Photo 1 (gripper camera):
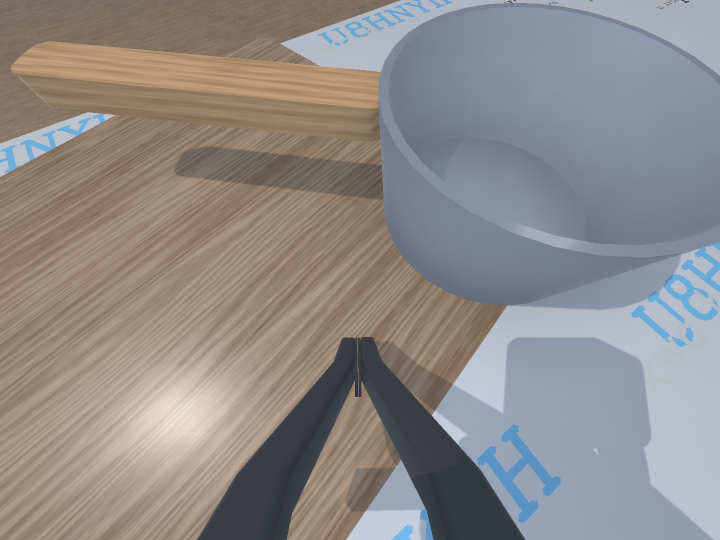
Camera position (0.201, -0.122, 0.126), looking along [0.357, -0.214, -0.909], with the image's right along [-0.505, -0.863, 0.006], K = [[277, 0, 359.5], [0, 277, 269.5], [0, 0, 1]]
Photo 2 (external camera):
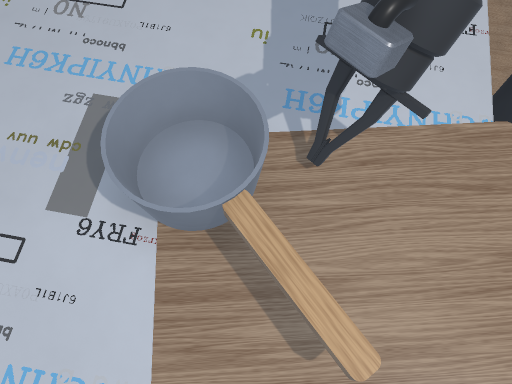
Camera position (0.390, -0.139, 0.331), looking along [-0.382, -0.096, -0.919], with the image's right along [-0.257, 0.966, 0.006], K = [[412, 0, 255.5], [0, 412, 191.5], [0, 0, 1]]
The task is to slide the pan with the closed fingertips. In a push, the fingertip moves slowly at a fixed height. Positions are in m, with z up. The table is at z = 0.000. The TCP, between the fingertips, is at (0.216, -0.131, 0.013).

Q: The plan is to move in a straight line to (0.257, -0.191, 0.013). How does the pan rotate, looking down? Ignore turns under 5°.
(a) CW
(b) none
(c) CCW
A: a

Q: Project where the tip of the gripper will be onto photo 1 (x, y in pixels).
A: (421, 211)

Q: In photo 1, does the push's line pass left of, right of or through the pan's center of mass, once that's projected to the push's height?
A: Left of it

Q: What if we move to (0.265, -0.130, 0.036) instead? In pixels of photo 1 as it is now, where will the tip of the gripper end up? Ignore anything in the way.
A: (291, 227)

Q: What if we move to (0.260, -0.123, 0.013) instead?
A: (293, 269)
